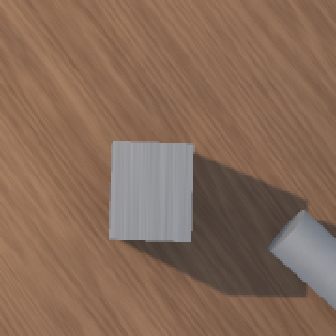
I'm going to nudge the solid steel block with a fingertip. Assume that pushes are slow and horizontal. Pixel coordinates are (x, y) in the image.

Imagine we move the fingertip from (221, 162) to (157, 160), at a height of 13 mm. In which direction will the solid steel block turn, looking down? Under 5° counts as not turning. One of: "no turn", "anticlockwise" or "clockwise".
anticlockwise
